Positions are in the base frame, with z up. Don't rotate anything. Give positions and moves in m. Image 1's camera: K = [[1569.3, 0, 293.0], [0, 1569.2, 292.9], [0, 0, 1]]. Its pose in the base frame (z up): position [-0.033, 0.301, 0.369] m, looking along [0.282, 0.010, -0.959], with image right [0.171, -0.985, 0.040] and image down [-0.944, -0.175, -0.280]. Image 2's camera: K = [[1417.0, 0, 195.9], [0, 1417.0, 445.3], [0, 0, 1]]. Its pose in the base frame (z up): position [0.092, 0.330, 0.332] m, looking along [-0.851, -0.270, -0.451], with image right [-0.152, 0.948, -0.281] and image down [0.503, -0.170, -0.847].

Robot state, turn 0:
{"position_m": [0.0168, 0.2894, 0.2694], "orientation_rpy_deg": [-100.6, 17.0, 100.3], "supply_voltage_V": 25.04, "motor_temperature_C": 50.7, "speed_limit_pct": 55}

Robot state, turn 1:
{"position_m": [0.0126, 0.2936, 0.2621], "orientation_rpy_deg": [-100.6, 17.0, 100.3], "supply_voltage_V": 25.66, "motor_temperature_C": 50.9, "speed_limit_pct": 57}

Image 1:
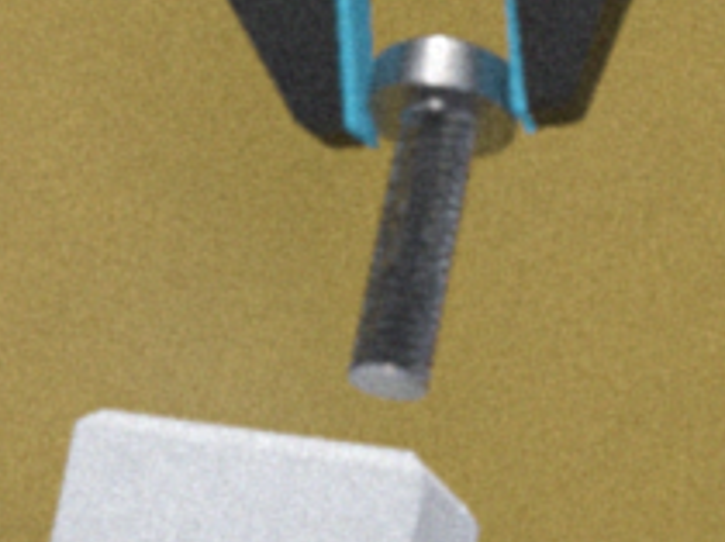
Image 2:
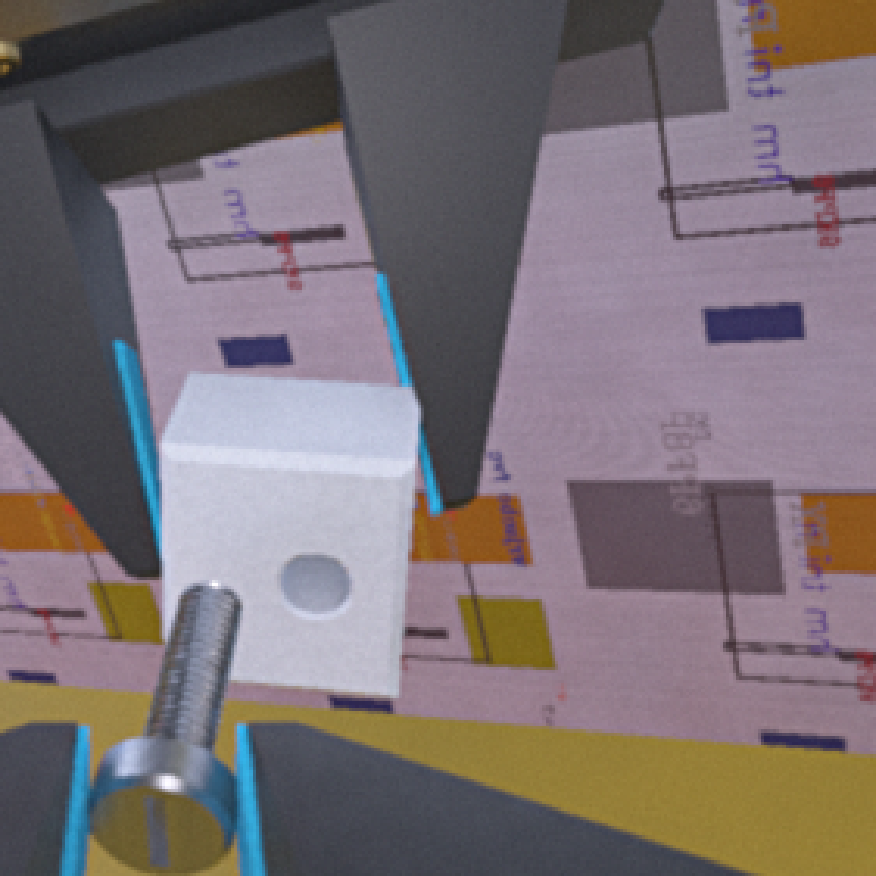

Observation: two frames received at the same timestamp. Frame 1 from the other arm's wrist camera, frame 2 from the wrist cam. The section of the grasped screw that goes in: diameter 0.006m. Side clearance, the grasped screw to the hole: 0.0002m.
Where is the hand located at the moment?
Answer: [0.0126, 0.2936, 0.2621]
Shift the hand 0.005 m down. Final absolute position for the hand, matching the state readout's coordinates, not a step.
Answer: [0.0126, 0.2936, 0.2571]
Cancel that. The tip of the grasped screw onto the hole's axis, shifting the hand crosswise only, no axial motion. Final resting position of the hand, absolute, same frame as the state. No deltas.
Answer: [0.0128, 0.3017, 0.2587]
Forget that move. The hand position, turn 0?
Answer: [0.0168, 0.2894, 0.2694]
